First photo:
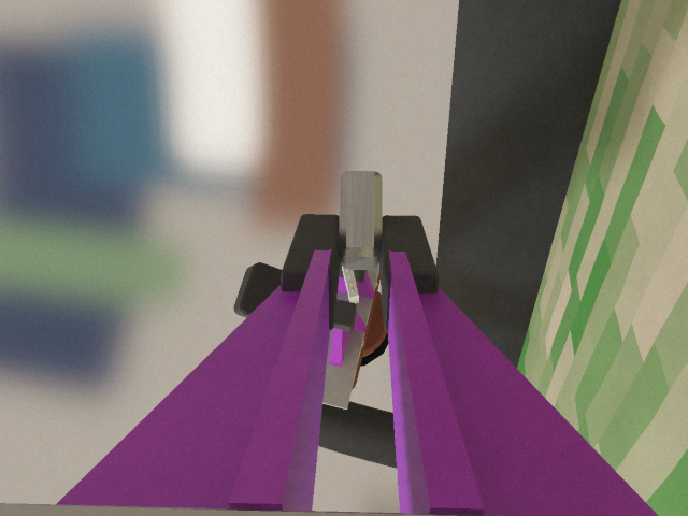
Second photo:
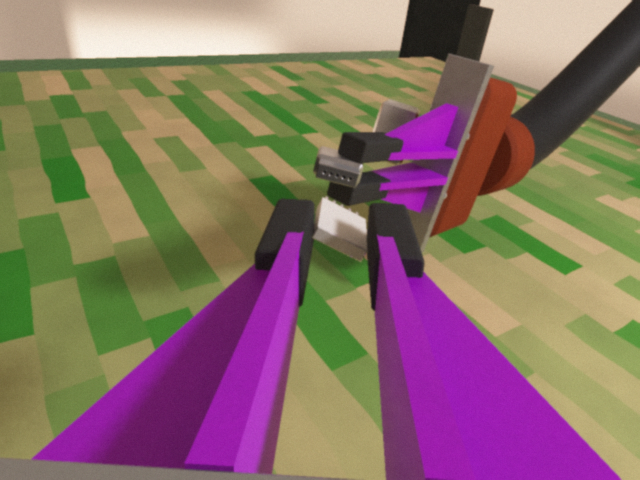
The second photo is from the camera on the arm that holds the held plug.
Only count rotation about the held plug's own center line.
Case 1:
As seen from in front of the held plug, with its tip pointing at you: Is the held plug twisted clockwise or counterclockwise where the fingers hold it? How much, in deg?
counterclockwise, 26°

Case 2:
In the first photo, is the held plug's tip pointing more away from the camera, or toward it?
toward
